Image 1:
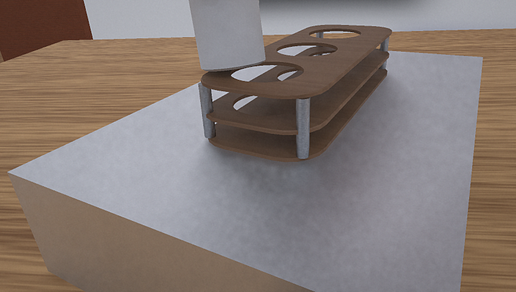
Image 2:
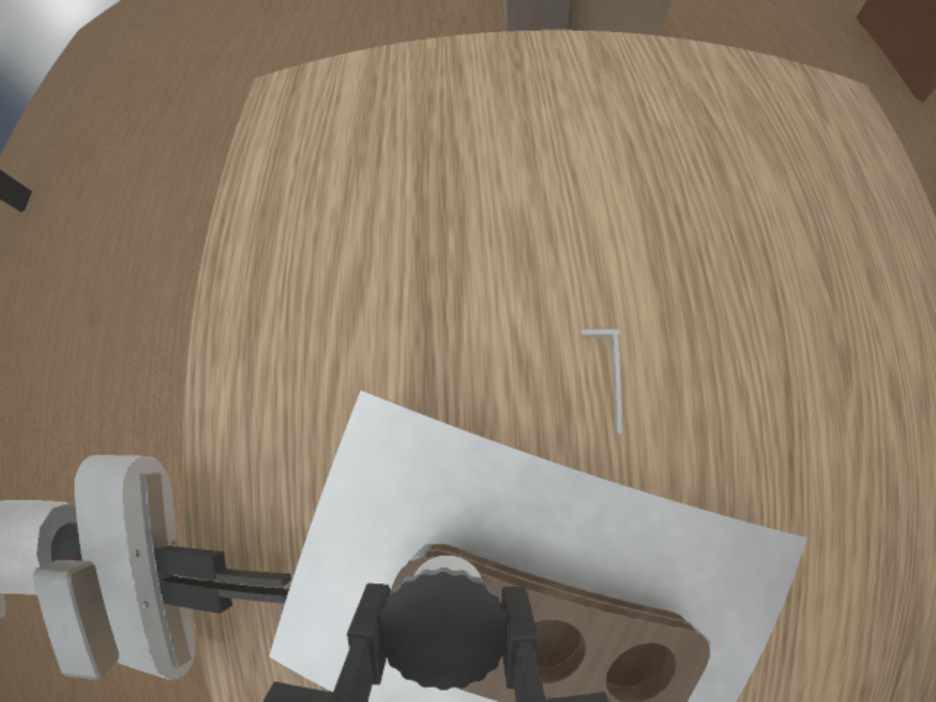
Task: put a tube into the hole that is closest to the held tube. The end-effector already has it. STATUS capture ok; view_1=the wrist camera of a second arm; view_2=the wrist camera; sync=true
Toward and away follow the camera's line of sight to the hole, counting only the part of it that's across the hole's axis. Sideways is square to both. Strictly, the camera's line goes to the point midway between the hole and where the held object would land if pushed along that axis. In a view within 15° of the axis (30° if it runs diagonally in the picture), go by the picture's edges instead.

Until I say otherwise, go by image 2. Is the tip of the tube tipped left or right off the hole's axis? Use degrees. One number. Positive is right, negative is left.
-4

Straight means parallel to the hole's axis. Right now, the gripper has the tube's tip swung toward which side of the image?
Left

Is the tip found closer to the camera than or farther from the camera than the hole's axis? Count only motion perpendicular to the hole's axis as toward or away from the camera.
closer

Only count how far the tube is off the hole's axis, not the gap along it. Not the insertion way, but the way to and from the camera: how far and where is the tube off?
13.8 mm too close to the camera

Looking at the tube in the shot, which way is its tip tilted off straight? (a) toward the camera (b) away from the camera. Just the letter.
b
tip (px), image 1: [233, 65]
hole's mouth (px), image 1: [266, 71]
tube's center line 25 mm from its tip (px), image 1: [224, 3]
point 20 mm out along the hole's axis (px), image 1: [265, 21]
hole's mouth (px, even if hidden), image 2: [446, 619]
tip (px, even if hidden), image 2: [447, 589]
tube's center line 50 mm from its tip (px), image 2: [443, 626]
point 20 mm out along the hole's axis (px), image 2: [438, 639]
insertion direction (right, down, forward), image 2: [0.09, 0.23, 0.97]
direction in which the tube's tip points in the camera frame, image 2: [-0.03, 0.33, 0.94]
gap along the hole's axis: 2.1 mm
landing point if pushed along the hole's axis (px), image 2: [448, 587]
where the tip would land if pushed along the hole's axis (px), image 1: [234, 70]
